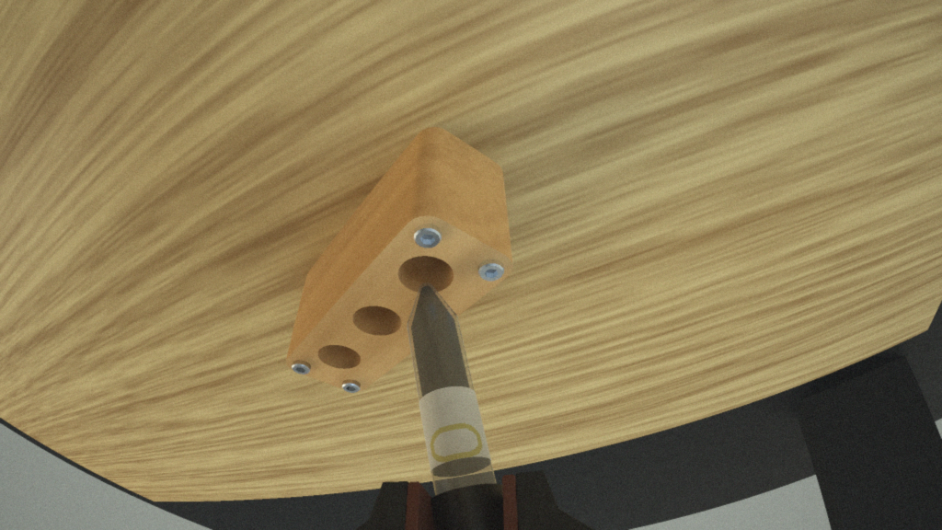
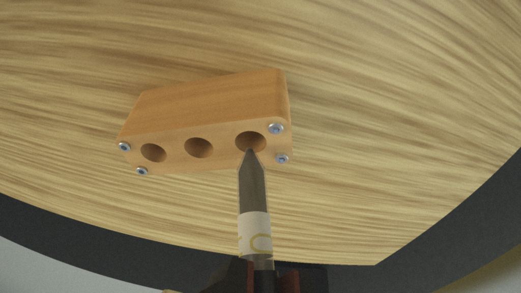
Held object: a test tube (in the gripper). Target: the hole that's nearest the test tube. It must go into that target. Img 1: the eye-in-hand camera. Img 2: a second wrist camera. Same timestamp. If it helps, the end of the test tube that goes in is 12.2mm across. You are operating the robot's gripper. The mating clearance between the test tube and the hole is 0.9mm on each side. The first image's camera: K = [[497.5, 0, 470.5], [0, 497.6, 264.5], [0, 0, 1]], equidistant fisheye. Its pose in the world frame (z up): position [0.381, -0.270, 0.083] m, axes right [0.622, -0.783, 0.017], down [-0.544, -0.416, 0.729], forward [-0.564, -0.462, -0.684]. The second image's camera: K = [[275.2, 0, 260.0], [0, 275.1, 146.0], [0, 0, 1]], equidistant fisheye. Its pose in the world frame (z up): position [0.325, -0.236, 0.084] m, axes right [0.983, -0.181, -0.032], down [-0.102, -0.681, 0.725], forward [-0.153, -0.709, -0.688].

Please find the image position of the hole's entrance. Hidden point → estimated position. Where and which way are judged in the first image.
x=425, y=275
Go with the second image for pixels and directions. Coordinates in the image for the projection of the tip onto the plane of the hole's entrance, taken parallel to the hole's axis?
x=250, y=143
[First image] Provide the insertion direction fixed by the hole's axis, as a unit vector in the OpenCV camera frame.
[-0.02, -0.73, 0.68]
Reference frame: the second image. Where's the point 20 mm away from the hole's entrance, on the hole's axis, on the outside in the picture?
x=247, y=179
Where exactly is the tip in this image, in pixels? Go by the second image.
x=249, y=148
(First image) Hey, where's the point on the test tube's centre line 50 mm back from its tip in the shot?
x=464, y=483
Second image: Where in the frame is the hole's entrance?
x=250, y=142
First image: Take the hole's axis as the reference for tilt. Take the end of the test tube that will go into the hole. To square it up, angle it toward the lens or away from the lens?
Away from the lens
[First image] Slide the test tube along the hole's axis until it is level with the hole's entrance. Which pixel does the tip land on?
x=426, y=276
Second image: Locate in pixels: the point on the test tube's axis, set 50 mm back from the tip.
x=256, y=266
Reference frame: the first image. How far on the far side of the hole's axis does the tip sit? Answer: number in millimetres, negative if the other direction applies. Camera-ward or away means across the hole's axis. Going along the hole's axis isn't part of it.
0
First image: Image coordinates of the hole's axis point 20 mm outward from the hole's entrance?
x=422, y=341
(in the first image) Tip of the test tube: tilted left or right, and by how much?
Left by 11°
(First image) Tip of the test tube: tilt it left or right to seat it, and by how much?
Right by 11°
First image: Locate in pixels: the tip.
x=425, y=286
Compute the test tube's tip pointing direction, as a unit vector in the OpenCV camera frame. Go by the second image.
[-0.07, -0.83, 0.56]
